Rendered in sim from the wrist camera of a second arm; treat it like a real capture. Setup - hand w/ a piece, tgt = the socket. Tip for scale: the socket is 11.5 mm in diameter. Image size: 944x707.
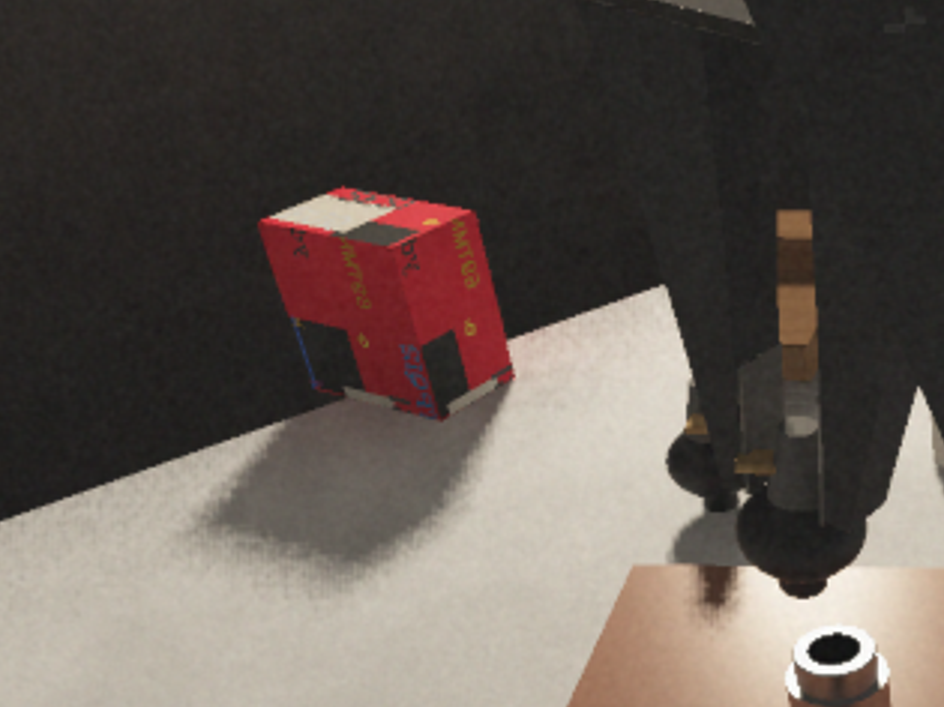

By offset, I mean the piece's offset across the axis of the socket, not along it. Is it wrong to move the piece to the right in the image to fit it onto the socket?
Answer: No
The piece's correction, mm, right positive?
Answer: 4.8 mm
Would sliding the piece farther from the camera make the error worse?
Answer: Yes
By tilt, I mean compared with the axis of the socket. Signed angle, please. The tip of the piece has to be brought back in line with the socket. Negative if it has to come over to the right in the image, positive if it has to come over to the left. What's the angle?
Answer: -4°
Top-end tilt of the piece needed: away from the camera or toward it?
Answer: The top end needs tilting 4° away from the camera.
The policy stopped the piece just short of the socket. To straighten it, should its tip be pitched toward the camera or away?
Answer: Its tip should be pitched toward the camera.
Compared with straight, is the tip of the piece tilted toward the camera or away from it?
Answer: The tip is tilted 4° away from the camera.
